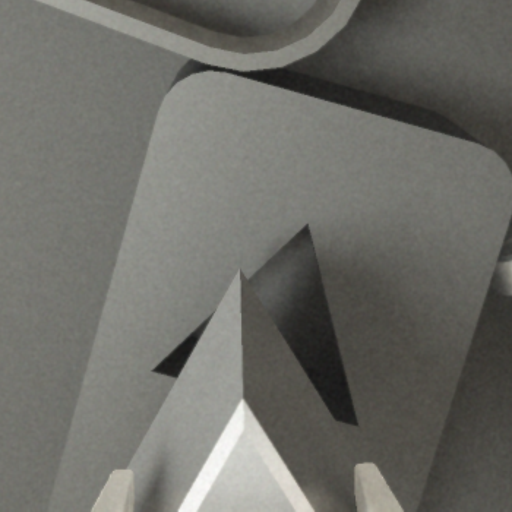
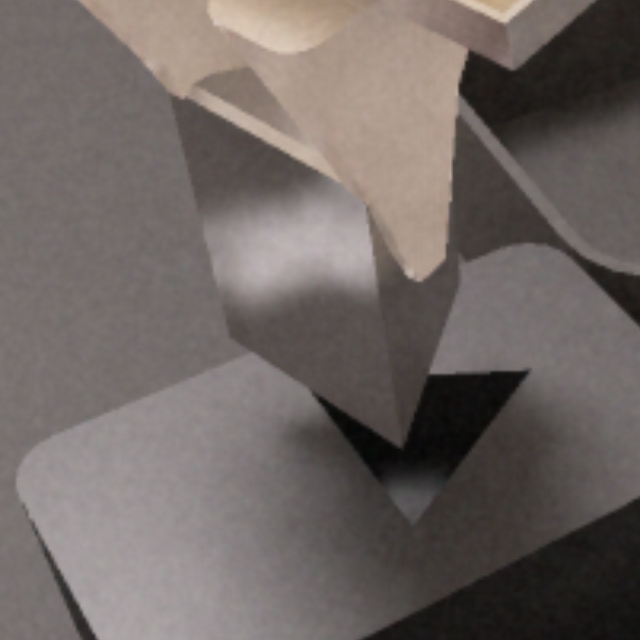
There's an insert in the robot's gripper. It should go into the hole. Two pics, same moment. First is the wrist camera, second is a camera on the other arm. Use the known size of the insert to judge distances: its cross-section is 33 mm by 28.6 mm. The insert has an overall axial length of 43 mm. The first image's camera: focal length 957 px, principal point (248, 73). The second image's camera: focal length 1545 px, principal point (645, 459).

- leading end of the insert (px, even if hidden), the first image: (242, 396)
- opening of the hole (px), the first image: (272, 341)
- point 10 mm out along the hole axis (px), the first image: (275, 368)
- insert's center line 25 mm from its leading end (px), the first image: (244, 493)
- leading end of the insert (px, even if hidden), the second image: (365, 359)
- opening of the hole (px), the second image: (415, 422)
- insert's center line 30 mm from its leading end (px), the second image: (336, 181)
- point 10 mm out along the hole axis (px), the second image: (408, 372)
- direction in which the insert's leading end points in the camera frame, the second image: [-0.01, 0.68, 0.74]
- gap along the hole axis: 11.9 mm
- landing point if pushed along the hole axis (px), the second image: (375, 420)
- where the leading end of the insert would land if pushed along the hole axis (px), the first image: (241, 362)
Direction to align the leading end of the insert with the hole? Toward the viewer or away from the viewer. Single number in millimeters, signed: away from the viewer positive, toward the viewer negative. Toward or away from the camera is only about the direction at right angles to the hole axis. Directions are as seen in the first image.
-3.0
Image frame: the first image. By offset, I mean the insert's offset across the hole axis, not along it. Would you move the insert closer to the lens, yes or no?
Yes
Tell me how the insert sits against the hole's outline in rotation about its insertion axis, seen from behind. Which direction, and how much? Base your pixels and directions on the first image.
Counterclockwise, 17.0 degrees
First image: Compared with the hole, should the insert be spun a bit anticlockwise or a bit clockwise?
clockwise
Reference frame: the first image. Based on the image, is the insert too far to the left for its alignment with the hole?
Yes
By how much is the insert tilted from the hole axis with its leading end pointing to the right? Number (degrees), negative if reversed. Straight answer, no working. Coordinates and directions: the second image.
-0.1
